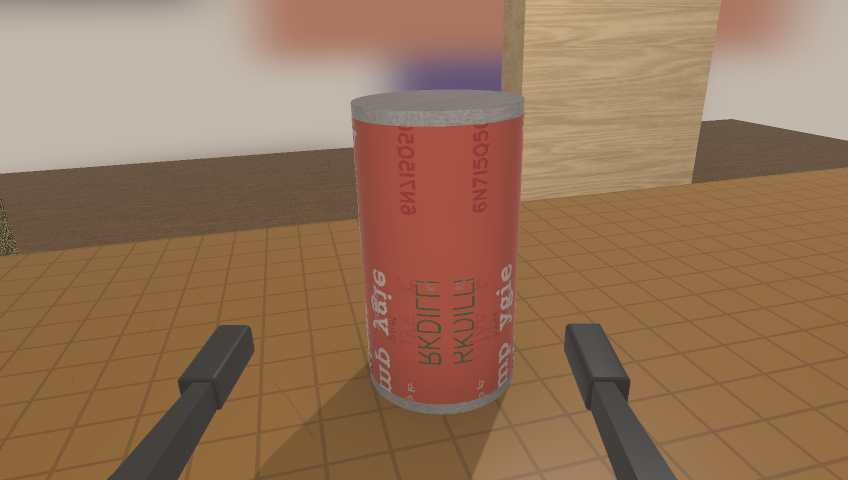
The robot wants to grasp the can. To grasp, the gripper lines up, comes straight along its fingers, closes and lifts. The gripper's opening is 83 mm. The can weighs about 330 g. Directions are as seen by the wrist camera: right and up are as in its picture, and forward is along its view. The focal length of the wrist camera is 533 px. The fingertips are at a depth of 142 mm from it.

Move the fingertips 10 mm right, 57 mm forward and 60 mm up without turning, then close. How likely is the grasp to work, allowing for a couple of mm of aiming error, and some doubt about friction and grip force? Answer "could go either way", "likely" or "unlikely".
could go either way

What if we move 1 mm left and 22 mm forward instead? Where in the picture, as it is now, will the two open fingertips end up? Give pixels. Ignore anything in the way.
(272, 325) and (541, 324)

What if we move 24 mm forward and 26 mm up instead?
(277, 240) and (543, 237)

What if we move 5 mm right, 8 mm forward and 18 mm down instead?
(280, 398) and (574, 398)

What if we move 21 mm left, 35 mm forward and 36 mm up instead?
(223, 212) and (472, 209)
